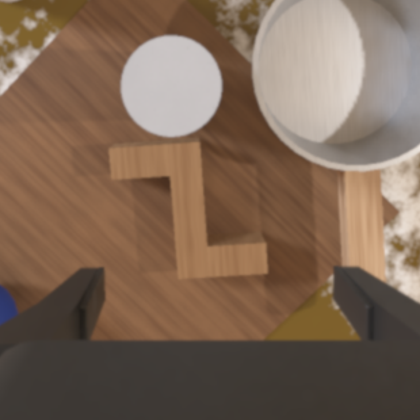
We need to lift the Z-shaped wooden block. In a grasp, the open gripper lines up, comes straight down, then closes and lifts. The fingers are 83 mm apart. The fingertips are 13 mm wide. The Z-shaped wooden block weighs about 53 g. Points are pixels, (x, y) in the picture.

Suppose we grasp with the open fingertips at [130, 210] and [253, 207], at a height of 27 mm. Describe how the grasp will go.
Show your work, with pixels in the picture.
Way in: clear.
Between the pads: nothing. They close 4 mm short of it.
Answer: The fingers miss it, and close on air.
